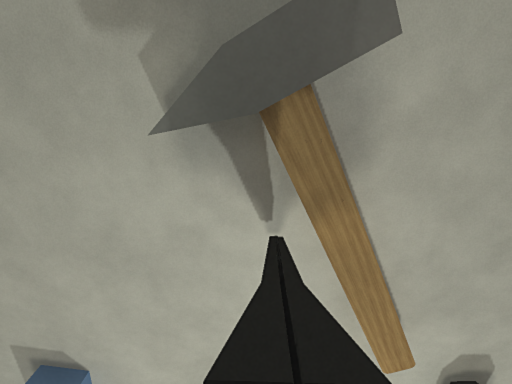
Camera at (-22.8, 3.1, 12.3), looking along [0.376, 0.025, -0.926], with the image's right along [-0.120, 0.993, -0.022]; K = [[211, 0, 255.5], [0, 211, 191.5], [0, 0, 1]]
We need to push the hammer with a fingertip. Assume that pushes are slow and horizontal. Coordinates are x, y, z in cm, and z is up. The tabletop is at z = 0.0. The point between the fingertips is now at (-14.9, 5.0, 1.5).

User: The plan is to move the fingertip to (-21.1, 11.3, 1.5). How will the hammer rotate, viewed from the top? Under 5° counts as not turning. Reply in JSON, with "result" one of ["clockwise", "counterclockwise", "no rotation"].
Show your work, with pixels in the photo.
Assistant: The push goes from (275, 246) to (414, 162).
In the photo, it goes mostly right.
The center of mass is at (289, 96).
The push's line passes below the center of mass.
Pushing right, below the center of mass, turns it counterclockwise.
Answer: {"result": "counterclockwise"}
